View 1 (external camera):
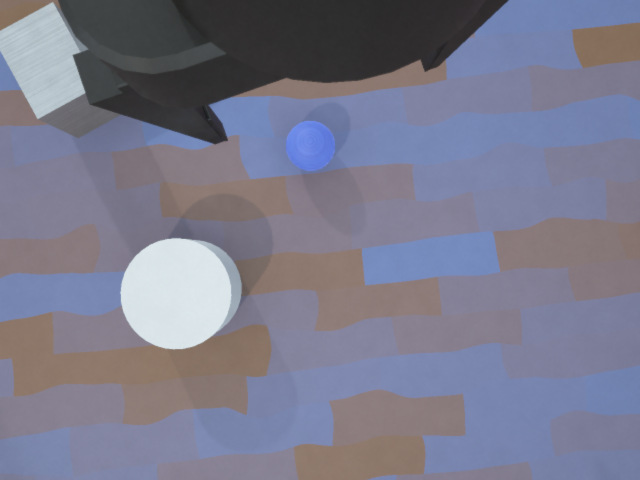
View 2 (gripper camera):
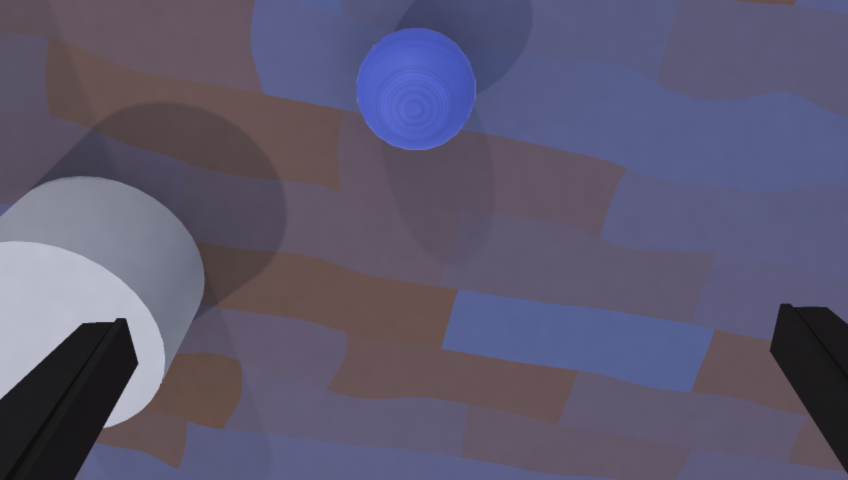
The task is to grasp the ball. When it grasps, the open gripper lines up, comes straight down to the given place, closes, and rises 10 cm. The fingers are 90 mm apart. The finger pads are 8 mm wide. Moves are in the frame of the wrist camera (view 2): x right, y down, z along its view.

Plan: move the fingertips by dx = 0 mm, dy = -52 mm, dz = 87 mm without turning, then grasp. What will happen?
It's held firmly, and lifts cleanly.
